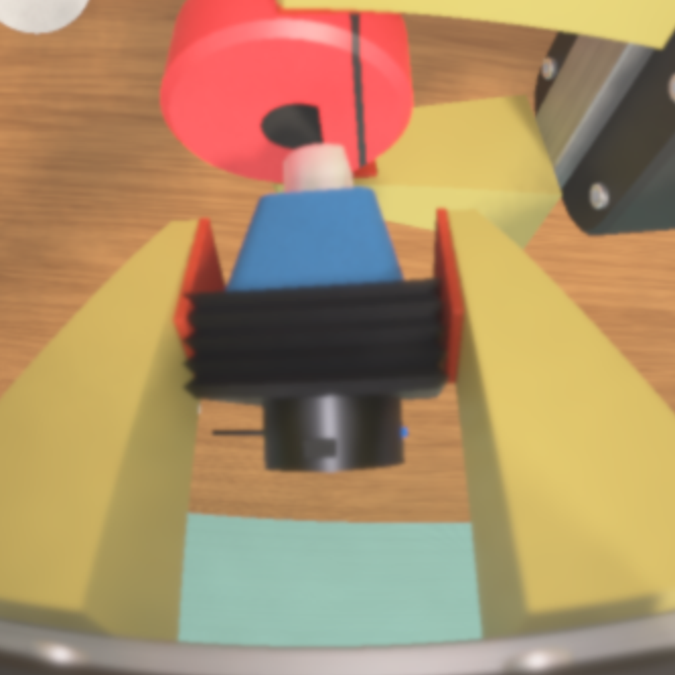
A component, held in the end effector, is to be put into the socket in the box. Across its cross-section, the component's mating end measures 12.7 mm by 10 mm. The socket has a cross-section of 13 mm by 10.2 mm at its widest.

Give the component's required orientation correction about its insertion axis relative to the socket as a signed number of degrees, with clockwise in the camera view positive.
4°
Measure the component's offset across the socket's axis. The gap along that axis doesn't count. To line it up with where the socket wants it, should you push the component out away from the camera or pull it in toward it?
Push out
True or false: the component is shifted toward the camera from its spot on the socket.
True
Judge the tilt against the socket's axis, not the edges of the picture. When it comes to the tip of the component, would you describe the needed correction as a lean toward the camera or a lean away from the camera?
Away
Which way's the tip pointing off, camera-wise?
Toward the camera.
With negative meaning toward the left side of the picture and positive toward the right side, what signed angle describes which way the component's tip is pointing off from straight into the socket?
-2°
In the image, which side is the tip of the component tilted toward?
Left
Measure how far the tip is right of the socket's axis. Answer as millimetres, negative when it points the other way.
4.1
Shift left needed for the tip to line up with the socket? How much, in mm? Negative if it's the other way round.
4.1
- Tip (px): x=324, y=160
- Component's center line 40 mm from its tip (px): x=333, y=426
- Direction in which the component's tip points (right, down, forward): [-0.05, -0.97, 0.25]
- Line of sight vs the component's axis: 67 deg
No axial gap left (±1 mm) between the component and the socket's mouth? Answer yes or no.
No
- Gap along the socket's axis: 7.8 mm
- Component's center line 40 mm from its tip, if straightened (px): x=326, y=421
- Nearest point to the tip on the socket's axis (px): x=297, y=167
